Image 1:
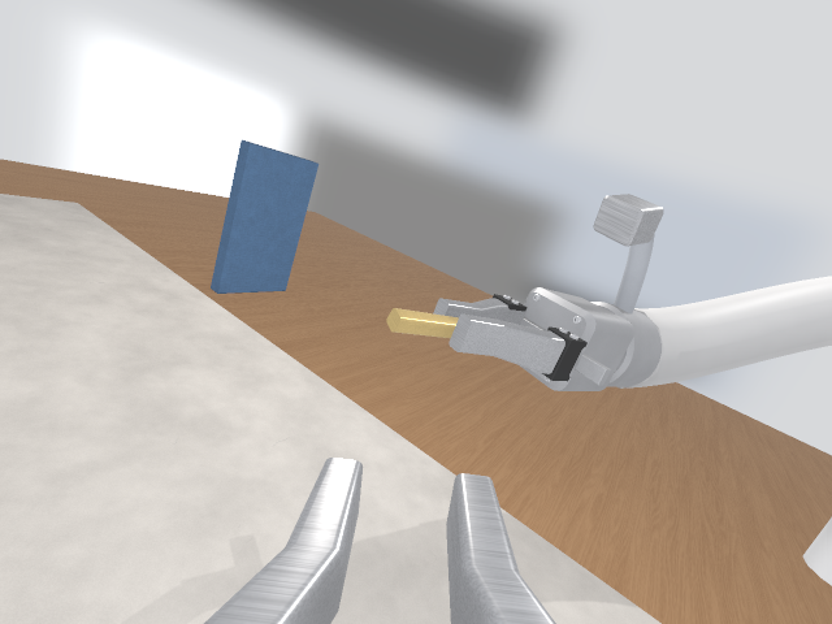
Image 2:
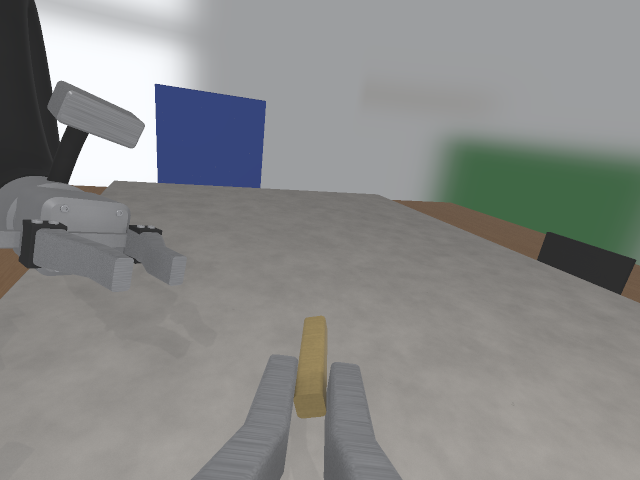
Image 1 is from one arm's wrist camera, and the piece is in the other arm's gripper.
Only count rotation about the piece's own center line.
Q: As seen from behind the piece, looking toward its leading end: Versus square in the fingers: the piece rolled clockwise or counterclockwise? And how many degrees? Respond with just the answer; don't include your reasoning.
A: 16° counterclockwise
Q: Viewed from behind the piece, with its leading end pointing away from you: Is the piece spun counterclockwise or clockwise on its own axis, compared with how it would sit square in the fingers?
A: counterclockwise
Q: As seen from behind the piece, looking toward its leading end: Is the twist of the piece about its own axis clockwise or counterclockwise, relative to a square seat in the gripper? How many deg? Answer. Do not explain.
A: 16° counterclockwise
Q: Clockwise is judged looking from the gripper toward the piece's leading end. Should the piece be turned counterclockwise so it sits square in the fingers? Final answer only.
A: no
